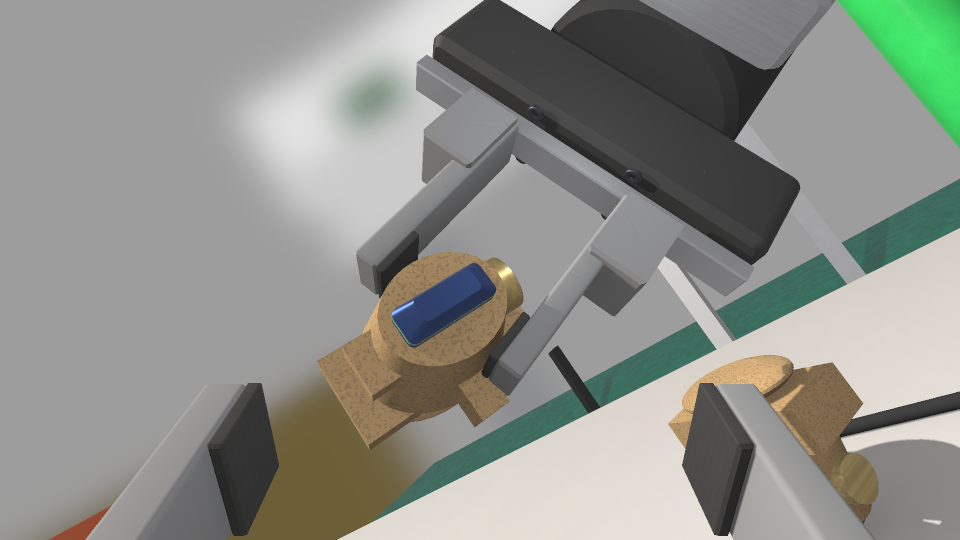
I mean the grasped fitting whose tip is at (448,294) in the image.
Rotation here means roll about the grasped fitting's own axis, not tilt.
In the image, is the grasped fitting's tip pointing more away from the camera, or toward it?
Toward
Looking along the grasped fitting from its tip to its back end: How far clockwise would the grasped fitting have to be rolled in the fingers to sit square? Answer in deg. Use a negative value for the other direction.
-16.5
